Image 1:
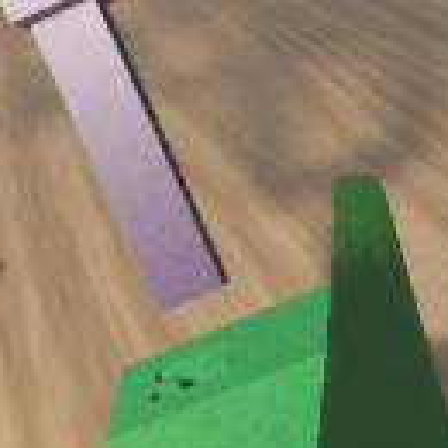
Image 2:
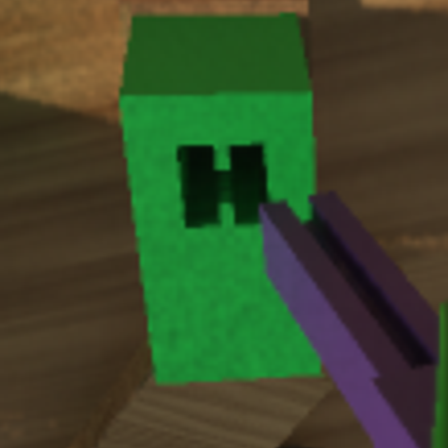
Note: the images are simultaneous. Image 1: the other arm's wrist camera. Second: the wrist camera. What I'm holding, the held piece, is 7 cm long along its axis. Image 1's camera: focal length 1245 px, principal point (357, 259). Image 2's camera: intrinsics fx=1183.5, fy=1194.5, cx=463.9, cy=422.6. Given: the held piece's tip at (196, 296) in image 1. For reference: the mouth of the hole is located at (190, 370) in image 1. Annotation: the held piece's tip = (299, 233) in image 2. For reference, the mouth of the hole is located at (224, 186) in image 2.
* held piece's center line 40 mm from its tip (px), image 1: (90, 62)
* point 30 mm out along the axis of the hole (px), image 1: (103, 200)
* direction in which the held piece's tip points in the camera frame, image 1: [0.40, 0.91, 0.11]
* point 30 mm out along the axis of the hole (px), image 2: (227, 290)
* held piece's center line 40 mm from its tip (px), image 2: (406, 379)
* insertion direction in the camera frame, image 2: [-0.17, -0.57, 0.80]
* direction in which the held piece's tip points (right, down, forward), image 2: [-0.41, -0.53, 0.75]
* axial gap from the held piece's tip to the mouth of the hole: 7.5 mm
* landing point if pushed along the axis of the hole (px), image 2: (296, 210)
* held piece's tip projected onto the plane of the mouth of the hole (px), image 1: (215, 335)

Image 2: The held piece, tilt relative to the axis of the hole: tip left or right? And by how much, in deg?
left, 14°

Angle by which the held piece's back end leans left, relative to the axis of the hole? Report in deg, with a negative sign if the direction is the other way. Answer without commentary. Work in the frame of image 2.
-14

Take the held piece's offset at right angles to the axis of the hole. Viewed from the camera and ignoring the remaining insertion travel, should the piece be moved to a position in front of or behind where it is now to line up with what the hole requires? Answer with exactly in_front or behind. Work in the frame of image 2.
in_front

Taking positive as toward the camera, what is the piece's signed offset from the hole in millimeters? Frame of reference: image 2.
-4.1 mm

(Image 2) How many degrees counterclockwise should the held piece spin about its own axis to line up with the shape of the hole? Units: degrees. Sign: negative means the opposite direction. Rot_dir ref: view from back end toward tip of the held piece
-2

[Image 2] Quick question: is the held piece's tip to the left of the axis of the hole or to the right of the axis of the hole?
right

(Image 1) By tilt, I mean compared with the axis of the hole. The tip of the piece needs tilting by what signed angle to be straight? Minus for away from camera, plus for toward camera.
-14°

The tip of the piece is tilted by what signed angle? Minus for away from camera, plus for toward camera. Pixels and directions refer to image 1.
+14°

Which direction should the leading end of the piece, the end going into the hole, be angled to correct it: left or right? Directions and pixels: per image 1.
right

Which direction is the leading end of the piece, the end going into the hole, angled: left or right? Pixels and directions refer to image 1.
left
